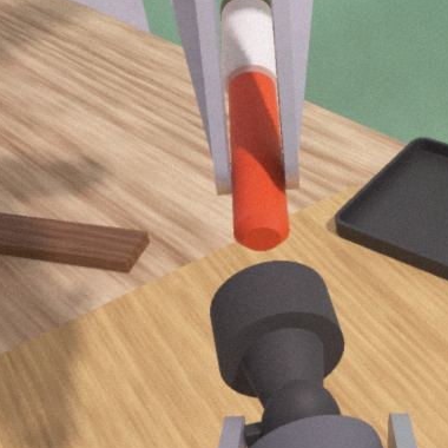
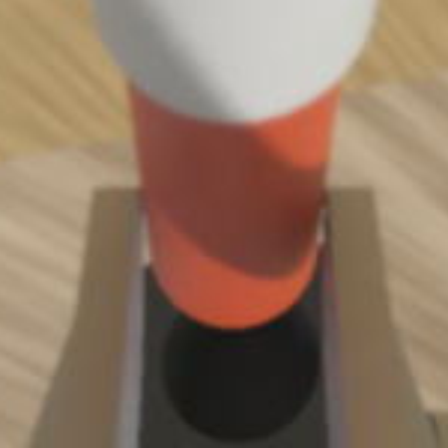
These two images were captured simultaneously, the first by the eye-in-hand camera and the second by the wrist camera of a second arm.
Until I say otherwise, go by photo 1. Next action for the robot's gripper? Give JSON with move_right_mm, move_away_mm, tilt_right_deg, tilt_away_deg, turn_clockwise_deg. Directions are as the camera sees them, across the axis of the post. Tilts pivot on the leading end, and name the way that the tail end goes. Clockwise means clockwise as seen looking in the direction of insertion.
{"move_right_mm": -0.5, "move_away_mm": 3.9, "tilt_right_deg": -8, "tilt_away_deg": 9, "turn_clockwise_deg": 0}
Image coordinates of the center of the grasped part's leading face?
[269, 303]
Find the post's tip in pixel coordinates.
[262, 239]
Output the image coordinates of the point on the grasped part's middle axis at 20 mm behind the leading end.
[290, 387]
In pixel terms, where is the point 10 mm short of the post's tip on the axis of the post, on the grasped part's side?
[264, 277]
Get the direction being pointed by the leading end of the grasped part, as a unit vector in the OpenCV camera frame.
[-0.24, -0.59, 0.77]
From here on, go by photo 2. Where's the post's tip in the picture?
[233, 246]
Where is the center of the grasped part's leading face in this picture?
[240, 360]
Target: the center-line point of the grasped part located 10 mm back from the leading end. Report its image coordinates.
[256, 404]
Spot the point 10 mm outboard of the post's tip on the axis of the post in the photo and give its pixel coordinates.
[233, 281]
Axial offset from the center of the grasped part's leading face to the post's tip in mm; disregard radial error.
19.0 mm
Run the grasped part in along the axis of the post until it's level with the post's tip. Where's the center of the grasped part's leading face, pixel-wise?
[241, 302]
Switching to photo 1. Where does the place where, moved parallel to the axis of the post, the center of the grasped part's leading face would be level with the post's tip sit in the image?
[263, 227]
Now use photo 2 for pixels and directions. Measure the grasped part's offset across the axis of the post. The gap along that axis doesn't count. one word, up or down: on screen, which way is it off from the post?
down
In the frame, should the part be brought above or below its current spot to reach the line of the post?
Above
